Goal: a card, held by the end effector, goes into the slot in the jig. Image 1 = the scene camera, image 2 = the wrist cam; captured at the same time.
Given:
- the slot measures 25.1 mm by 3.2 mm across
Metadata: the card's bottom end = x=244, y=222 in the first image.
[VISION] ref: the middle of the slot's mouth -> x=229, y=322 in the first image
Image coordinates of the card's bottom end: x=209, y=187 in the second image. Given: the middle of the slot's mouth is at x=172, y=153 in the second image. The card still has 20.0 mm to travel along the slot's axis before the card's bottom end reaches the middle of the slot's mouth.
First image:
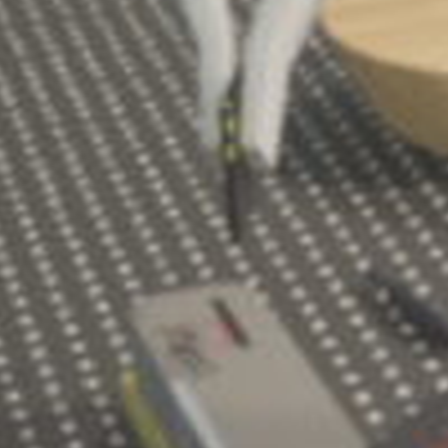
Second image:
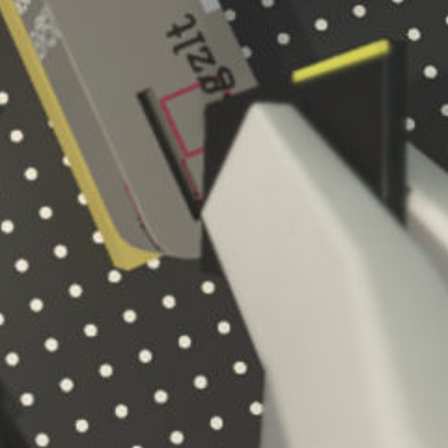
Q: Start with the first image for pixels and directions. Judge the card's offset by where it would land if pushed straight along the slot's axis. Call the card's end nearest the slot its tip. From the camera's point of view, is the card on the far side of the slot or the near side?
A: The far side

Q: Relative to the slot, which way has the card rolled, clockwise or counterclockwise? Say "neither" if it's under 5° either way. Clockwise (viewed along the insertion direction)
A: Clockwise

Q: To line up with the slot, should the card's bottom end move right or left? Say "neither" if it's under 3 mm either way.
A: Left

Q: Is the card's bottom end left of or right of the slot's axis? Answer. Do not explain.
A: Right
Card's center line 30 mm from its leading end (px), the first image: x=233, y=92
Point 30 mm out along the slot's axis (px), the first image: x=219, y=193
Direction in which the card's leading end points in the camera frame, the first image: [0.10, 0.93, 0.34]
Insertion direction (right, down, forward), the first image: [0.10, 0.94, 0.34]
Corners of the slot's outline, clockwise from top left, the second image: x=135, y=93, x=151, y=86, x=210, y=215, x=194, y=222
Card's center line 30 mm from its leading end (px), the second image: x=378, y=176
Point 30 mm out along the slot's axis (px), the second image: x=277, y=131
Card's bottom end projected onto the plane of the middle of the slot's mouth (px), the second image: x=152, y=191
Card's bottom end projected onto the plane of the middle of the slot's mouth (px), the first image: x=251, y=307

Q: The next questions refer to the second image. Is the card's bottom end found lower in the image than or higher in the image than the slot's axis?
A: Lower
